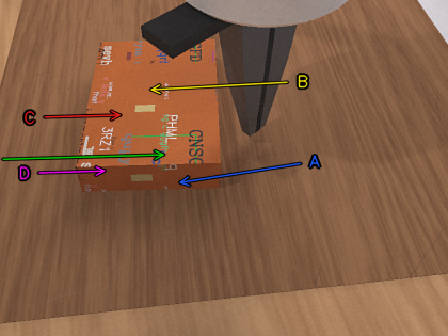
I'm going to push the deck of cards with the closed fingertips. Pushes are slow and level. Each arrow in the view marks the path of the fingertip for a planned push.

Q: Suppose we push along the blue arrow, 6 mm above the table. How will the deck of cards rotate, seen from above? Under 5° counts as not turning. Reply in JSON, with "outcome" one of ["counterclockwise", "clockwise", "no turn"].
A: {"outcome": "clockwise"}
